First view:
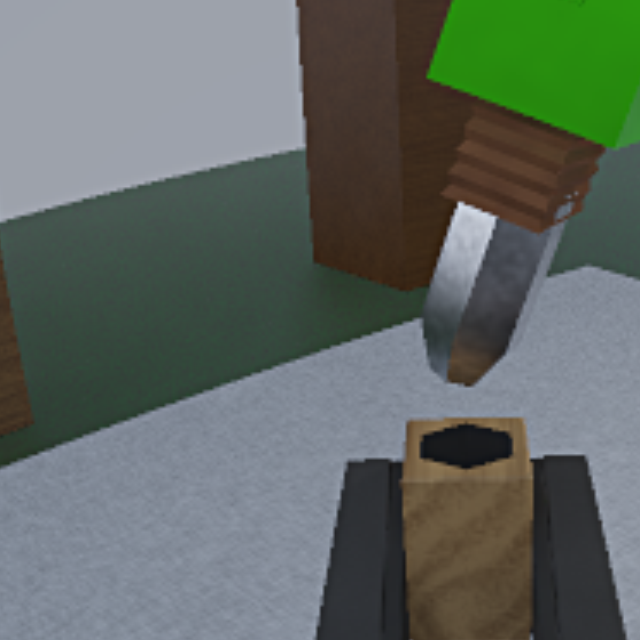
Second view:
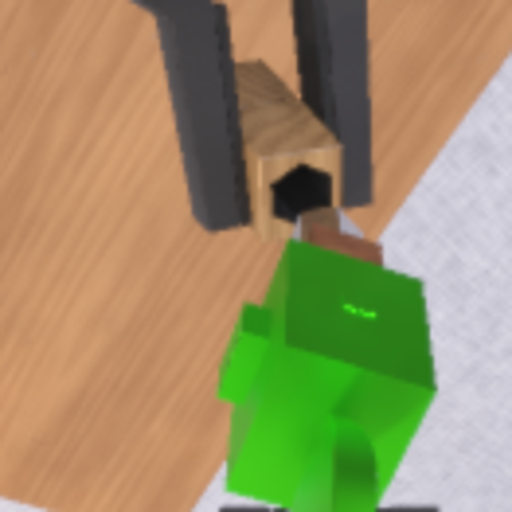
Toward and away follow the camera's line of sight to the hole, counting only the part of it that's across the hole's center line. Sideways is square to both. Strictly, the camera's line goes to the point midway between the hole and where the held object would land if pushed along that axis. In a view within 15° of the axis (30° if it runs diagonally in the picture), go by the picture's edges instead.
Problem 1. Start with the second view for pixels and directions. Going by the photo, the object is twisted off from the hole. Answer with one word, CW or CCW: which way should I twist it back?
CCW

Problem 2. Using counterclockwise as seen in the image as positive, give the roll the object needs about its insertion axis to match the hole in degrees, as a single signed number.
20.5

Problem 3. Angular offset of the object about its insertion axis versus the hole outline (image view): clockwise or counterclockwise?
clockwise

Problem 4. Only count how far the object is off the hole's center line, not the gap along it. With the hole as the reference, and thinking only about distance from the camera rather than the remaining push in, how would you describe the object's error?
Further from the camera than the target

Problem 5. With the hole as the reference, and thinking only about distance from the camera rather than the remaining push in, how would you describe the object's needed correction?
Closer to the camera

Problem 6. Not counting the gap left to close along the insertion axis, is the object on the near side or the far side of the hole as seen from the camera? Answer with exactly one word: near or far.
far

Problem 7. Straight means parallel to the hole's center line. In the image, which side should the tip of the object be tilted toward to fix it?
Left
